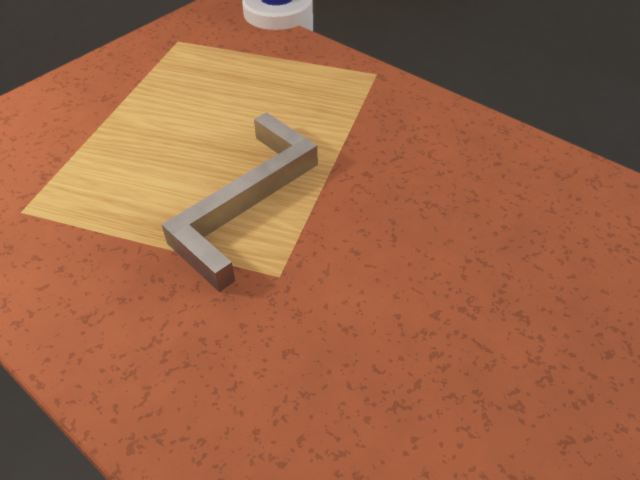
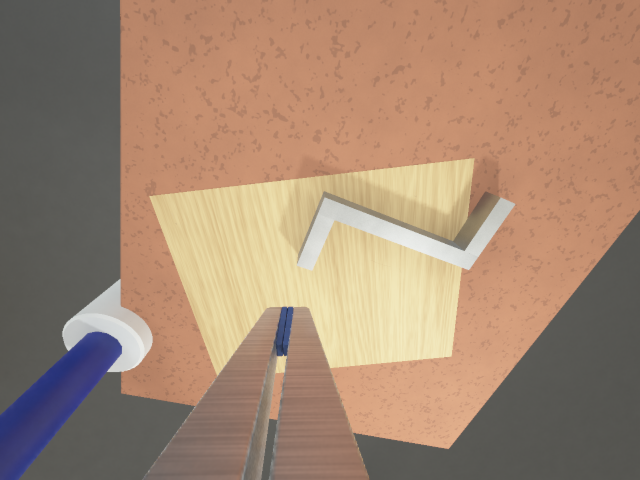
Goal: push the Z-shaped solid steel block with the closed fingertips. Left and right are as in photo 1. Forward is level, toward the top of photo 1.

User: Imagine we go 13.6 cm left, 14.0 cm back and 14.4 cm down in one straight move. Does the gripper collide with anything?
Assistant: No
